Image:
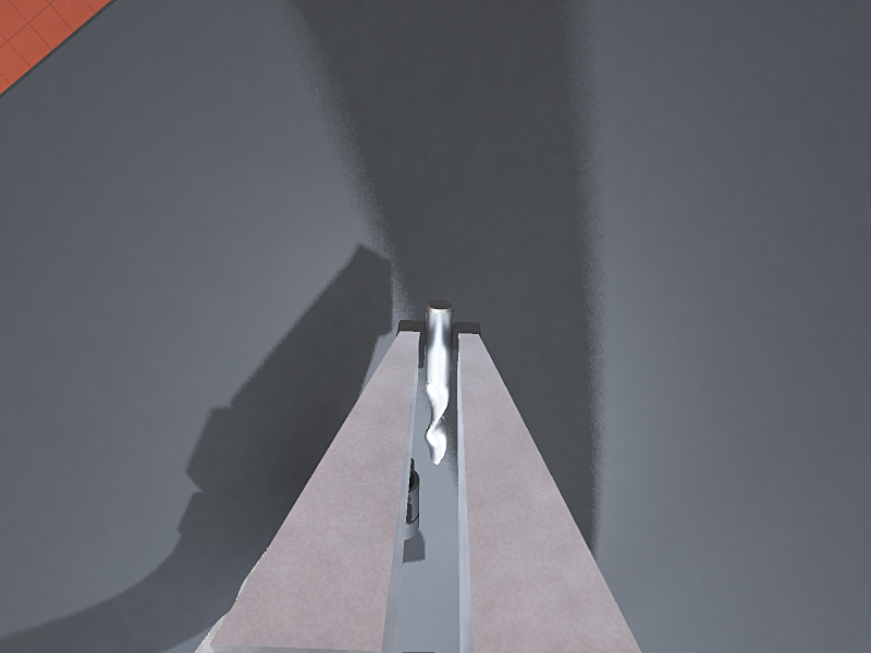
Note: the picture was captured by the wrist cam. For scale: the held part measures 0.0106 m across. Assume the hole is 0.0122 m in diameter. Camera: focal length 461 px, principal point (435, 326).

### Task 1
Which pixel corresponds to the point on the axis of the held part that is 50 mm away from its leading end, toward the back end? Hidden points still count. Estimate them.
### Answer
(438, 365)
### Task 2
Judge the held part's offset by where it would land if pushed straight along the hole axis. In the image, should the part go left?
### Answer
Yes
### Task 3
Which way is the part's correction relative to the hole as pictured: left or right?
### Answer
Left
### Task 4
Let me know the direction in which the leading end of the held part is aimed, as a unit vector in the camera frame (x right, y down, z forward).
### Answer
[-0.02, 0.87, 0.49]
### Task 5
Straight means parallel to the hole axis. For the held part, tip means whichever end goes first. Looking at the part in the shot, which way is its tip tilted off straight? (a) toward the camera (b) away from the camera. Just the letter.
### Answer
a
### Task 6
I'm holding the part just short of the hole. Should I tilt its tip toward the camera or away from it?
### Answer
Away from the camera.
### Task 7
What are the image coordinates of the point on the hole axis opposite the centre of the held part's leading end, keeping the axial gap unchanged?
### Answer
(402, 468)
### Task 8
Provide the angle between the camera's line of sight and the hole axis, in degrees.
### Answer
41 degrees
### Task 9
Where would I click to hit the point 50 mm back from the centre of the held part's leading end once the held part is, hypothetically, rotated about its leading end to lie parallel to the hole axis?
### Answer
(438, 367)
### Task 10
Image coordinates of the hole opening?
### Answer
(402, 479)
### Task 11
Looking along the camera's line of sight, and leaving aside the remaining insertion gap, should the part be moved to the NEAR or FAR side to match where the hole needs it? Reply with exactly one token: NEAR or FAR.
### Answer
NEAR
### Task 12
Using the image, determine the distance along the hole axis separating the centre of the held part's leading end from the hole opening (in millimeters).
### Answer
7.2 mm
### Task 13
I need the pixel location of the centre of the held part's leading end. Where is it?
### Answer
(435, 455)
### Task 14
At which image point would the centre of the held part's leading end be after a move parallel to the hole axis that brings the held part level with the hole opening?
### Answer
(435, 466)
